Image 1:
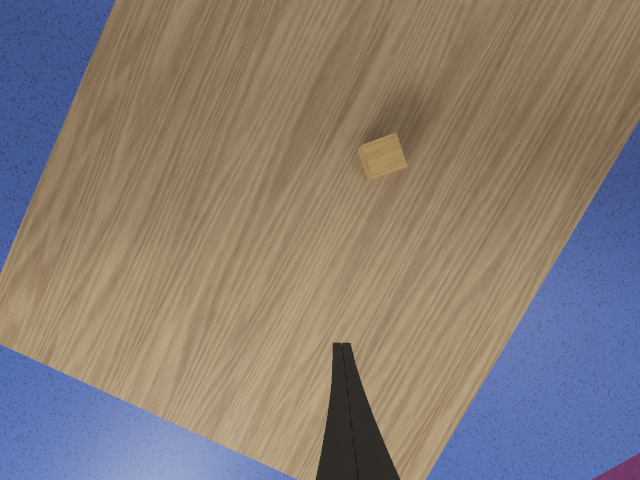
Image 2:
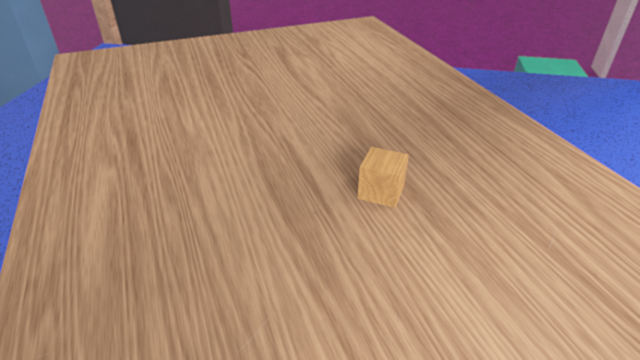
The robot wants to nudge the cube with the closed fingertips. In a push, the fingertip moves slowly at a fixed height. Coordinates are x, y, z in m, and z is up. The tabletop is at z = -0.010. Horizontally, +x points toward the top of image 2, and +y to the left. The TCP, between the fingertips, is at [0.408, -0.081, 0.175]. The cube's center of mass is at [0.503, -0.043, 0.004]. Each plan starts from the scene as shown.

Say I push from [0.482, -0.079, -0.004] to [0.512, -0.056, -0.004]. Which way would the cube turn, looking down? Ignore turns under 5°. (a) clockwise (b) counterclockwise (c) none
b

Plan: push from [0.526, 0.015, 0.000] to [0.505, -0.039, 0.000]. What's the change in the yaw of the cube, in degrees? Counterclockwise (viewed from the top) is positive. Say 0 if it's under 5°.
0

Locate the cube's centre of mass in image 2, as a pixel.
[383, 176]

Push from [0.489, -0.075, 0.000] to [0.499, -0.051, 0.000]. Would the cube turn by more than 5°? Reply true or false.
false

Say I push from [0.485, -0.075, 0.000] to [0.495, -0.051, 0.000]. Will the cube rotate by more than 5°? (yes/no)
yes

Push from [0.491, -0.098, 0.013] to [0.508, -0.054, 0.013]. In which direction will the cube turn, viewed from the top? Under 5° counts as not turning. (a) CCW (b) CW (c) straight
a
